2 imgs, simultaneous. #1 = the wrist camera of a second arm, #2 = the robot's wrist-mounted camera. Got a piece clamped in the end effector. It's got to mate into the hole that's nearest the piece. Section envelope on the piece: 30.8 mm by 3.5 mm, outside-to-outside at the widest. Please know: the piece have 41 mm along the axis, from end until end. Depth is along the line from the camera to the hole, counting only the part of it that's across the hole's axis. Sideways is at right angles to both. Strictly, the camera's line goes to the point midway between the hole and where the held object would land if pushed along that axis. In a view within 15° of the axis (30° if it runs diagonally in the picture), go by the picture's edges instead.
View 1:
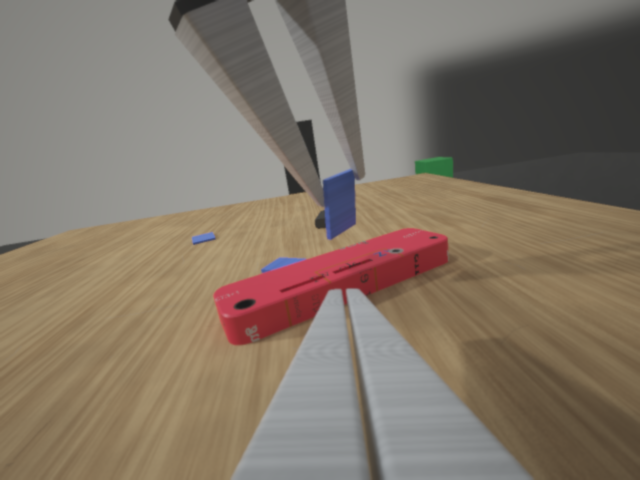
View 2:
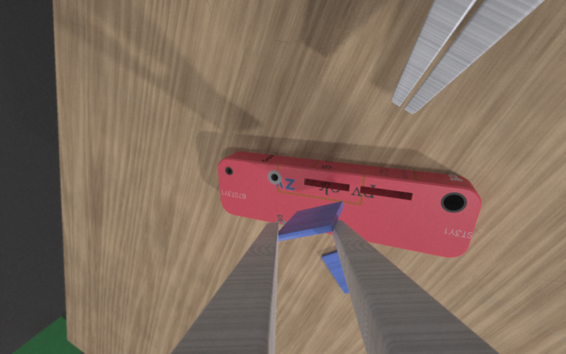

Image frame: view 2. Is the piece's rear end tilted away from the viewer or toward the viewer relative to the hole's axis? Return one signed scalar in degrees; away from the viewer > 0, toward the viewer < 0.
-9

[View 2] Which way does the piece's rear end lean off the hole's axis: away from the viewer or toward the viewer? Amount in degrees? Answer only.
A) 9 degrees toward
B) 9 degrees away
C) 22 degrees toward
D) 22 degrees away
A

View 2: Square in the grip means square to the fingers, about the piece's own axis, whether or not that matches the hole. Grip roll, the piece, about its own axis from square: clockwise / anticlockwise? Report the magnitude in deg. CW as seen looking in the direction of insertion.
16 degrees anticlockwise

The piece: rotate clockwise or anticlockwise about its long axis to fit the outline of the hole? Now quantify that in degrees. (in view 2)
22 degrees clockwise

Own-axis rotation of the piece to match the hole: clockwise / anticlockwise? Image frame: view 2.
Clockwise

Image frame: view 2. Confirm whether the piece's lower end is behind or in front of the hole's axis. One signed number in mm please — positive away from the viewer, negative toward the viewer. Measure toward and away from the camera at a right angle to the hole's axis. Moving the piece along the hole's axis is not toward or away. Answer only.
5

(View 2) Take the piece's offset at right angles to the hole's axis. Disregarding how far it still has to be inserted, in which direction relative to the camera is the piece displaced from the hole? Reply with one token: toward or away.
away
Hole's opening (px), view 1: x=352, y=266
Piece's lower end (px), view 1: x=342, y=231
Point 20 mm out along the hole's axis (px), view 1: x=349, y=239
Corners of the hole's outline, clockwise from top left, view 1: x=331, y=271, x=369, y=258, x=373, y=260, x=335, y=274
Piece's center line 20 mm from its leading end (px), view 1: x=340, y=204
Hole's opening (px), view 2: x=326, y=184
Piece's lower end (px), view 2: x=319, y=208
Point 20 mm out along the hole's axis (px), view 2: x=319, y=196
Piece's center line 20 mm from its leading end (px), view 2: x=312, y=219
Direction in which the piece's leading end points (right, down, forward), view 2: [0.34, -0.20, 0.92]
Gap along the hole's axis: 26 mm
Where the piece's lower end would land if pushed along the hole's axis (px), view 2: x=328, y=192
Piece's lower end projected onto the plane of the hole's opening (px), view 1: x=346, y=264

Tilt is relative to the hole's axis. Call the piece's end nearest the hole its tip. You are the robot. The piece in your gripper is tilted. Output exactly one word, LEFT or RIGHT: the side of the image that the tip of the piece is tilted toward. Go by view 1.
LEFT

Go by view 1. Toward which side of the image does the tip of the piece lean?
Left

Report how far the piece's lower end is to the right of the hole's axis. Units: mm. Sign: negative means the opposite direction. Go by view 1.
-4

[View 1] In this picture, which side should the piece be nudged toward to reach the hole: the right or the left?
It should be nudged toward the right.

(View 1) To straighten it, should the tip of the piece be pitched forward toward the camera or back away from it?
The tip should be pitched forward toward the camera.

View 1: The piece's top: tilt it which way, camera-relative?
Away from the camera.
